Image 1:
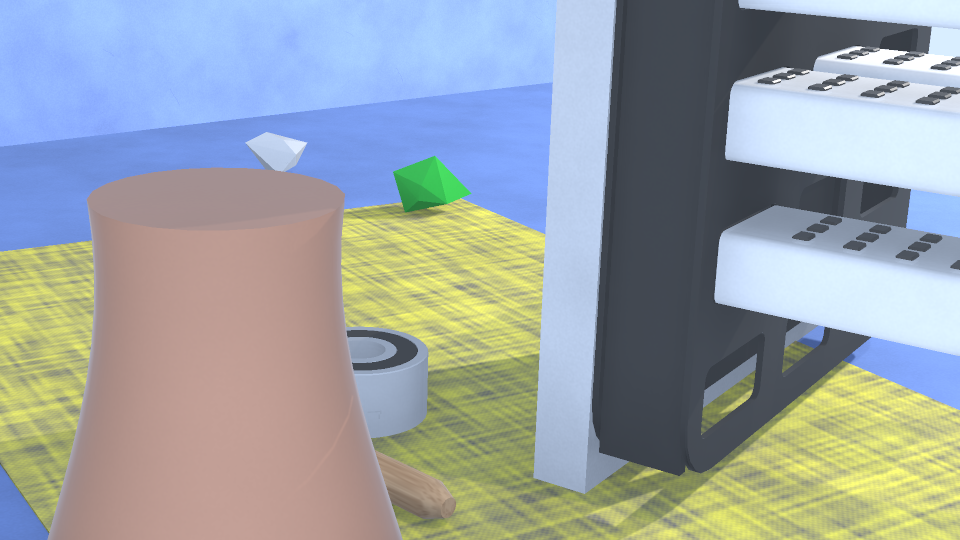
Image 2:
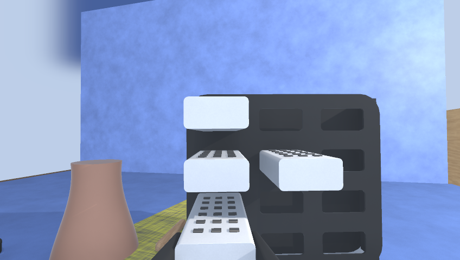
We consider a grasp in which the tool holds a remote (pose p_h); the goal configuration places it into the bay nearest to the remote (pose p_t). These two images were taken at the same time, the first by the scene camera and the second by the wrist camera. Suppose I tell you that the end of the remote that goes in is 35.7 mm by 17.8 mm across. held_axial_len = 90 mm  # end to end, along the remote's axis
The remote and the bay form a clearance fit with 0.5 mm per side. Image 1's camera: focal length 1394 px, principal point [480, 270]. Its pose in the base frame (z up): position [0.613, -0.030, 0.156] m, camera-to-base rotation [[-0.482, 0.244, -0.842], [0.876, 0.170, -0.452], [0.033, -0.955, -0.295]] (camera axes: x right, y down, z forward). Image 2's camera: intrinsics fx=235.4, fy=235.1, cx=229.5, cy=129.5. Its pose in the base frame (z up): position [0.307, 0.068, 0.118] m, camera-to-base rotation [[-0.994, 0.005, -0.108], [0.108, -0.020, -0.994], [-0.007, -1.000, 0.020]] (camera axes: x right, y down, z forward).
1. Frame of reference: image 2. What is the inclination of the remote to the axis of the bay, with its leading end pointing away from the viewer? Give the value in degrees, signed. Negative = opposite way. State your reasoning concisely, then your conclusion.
Leading end at [219, 203]
50 mm back along its center line: [217, 227]
If it were straight, that would be at [217, 227]
The difference has a component of 0.0 px toward the viewer
At about 1.65 px/mm, that's 0.0 / 1.65 = 0.0 mm
Its back end leans asin(0.0 / 50) = 0° that way
=> 0
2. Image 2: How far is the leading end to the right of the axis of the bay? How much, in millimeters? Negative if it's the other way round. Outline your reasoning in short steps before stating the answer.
Leading end at [219, 203], bay at [219, 203]
Gap along the axis ≈ 0.1 mm
Pushed straight in, it lands at [219, 203]
Its miss has a component of 0.0 px to the right
Scale that way ≈ 1.21 px/mm
Offset = 0.0 / 1.21 = 0.0 mm
=> 0.0
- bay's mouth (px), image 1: [746, 252]
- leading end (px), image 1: [746, 252]
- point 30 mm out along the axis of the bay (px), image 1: [866, 276]
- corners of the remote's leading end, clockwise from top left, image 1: [719, 232], [778, 203], [771, 270], [713, 305]
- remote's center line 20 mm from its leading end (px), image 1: [825, 268]
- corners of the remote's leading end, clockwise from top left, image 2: [197, 193], [240, 192], [241, 214], [197, 214]
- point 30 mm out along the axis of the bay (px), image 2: [218, 216]
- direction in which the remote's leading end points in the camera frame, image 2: [-0.03, 0.02, 1.00]
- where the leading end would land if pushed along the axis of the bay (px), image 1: [746, 252]
